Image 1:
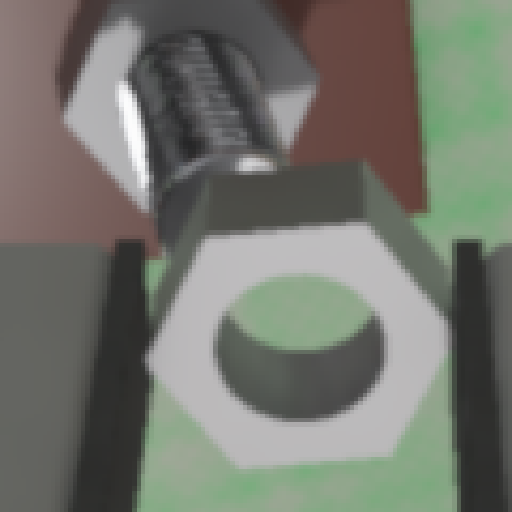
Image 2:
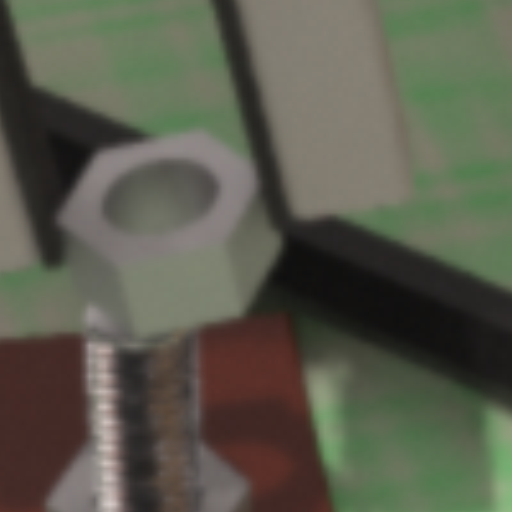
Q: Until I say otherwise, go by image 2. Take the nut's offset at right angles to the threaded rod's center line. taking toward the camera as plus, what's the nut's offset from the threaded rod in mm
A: +1.7 mm
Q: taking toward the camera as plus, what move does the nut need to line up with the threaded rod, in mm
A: -1.7 mm
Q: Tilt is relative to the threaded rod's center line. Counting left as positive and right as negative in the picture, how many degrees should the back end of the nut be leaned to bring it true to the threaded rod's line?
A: -9°
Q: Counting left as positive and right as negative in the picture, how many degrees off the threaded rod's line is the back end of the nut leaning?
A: 9°
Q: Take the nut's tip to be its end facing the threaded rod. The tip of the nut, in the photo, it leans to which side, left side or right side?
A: right
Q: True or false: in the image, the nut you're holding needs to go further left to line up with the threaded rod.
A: True
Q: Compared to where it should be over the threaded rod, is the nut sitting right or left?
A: right
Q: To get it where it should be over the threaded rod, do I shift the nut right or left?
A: left
